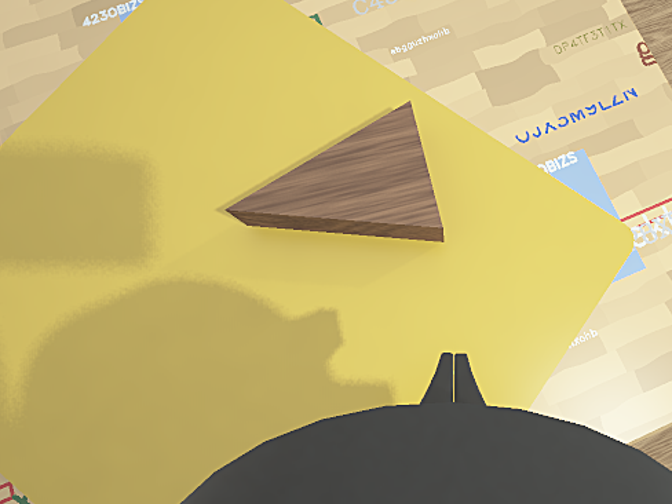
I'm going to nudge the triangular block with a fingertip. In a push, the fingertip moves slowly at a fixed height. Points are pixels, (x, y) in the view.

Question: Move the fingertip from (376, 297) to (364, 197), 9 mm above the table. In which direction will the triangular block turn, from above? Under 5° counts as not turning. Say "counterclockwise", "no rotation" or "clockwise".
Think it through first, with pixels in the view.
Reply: In the view, it goes mostly up.
The center of mass is at (364, 187).
The push's line passes through the center of mass.
Pushing up, through the center of mass, slides it with almost no turn.
Answer: no rotation
